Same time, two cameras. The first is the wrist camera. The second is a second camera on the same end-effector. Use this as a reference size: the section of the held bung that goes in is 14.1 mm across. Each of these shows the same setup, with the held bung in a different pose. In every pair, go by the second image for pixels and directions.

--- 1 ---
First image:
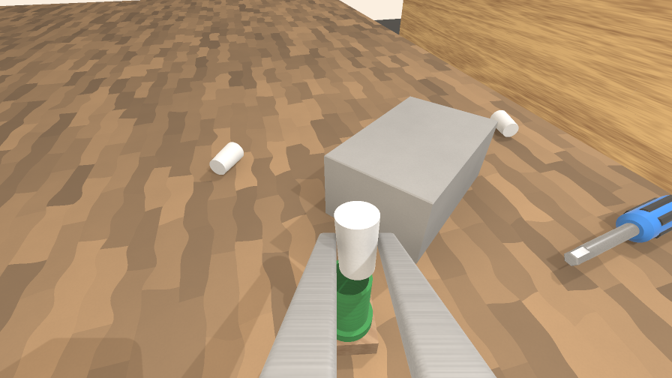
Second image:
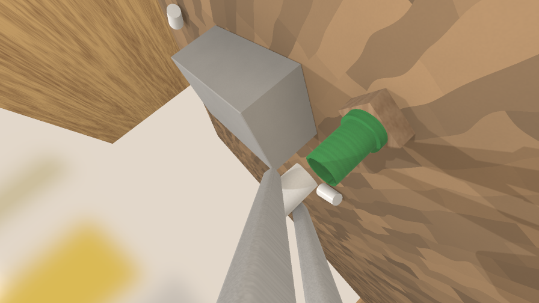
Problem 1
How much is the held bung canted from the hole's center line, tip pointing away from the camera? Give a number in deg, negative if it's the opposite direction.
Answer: -7
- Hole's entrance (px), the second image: [320, 171]
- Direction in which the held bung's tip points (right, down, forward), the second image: [0.74, -0.66, 0.06]

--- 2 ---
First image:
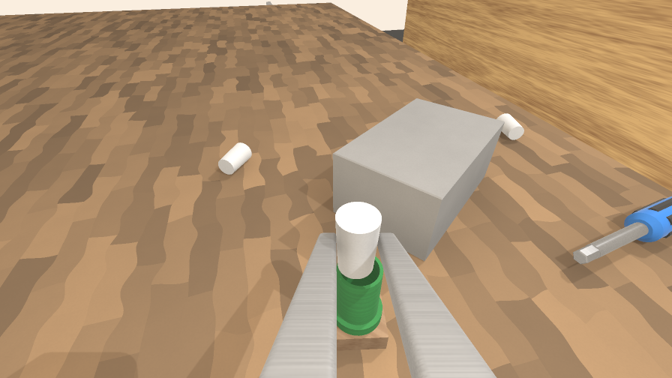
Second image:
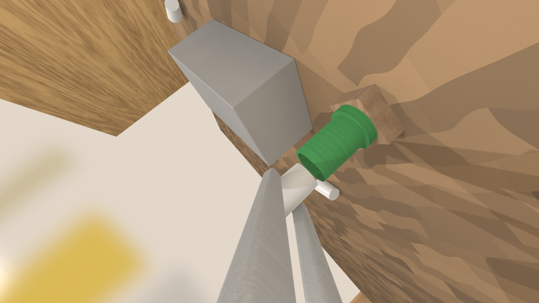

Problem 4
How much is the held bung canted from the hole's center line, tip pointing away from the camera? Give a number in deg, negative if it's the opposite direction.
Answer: 0
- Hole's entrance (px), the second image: [309, 166]
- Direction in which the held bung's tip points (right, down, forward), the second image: [0.75, -0.65, 0.15]

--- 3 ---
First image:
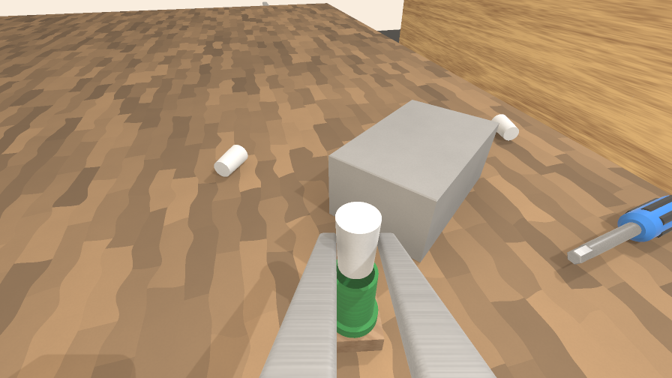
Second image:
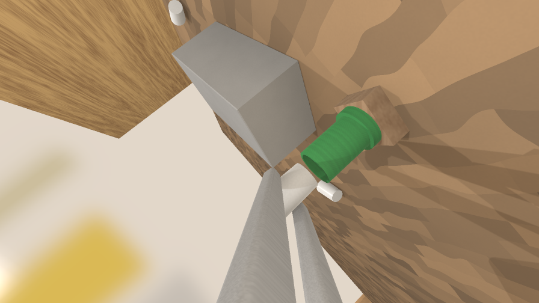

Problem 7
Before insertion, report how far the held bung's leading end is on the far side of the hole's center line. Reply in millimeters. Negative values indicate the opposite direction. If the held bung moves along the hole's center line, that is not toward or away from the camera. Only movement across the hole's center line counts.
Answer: 0.0

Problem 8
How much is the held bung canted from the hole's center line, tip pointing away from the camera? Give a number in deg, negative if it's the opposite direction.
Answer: 0
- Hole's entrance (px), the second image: [314, 167]
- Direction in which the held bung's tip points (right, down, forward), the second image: [0.75, -0.65, 0.15]
